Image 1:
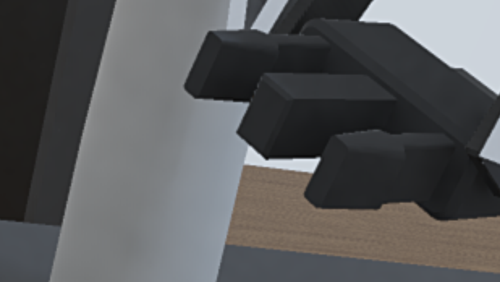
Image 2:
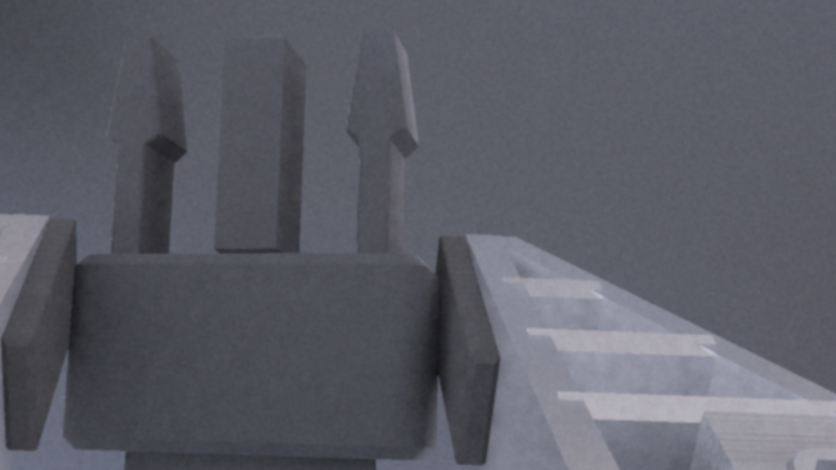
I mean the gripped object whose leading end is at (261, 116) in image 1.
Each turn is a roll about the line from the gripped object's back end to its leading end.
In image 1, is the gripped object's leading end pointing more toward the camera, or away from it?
Toward

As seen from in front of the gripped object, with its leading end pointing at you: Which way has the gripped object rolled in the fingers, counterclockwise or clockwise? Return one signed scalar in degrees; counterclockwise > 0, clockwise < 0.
-16

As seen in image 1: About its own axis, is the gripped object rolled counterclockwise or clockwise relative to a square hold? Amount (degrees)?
Clockwise, 16°
